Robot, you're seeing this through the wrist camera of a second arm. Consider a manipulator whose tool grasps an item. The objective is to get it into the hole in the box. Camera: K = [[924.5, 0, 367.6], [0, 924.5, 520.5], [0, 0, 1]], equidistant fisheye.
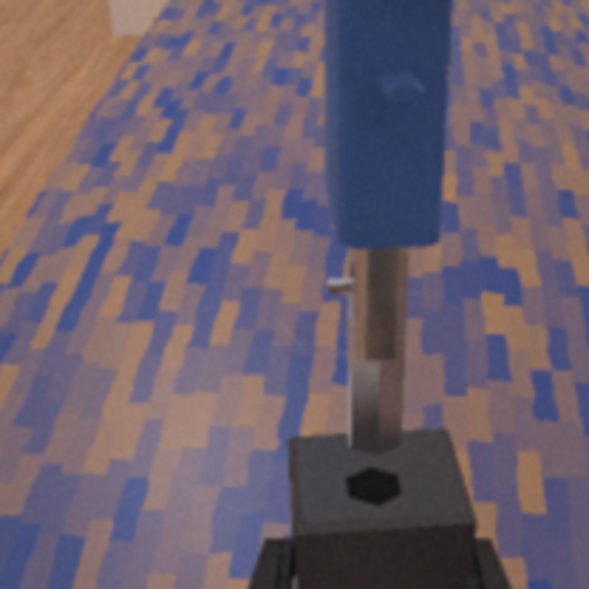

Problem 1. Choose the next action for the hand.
It's lined up and straight, so guide it straight in.
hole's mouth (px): (373, 486)
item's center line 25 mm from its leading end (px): (377, 279)
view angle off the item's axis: 53 deg
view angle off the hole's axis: 50 deg
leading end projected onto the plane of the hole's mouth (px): (372, 487)
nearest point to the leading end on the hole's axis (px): (375, 438)
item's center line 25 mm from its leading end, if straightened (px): (379, 279)
